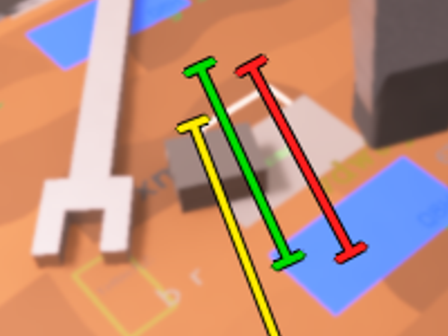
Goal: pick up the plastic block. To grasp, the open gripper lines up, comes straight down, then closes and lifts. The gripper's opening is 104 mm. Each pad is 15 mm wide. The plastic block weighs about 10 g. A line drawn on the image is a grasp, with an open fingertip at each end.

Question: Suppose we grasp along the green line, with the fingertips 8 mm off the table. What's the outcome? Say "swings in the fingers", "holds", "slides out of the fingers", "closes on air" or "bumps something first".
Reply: holds
